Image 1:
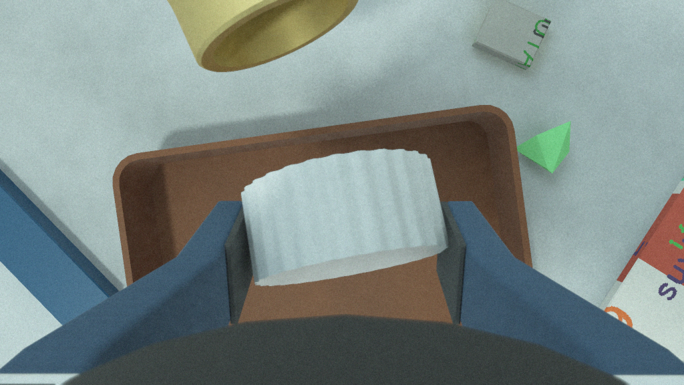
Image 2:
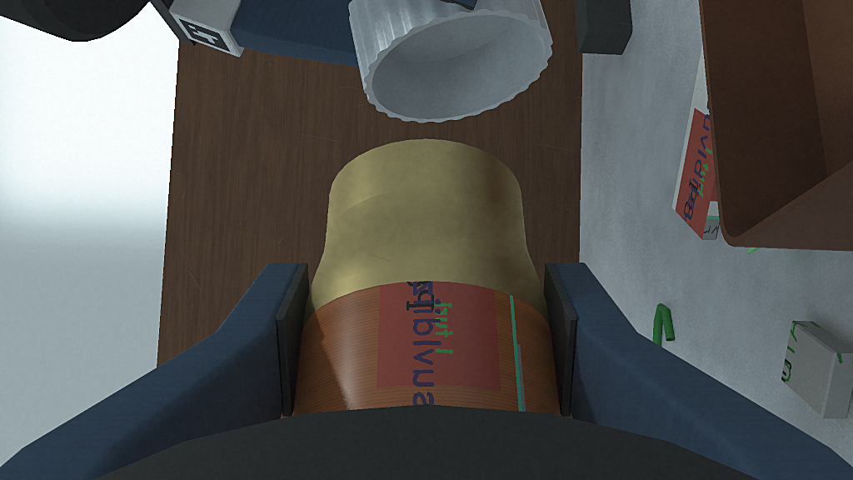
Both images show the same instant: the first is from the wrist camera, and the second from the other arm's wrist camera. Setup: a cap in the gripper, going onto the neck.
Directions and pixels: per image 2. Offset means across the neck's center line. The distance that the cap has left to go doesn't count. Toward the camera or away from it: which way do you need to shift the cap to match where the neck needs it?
Away
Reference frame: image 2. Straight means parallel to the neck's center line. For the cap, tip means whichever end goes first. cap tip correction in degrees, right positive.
-11
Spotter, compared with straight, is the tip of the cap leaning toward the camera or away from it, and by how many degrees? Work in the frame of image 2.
Away from the camera, 14°
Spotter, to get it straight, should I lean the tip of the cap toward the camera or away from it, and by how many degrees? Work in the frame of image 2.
Toward the camera, 14°
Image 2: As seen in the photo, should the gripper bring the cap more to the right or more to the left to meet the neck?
It should bring it more to the left.
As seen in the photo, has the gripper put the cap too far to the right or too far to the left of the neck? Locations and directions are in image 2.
It has put it too far to the right.
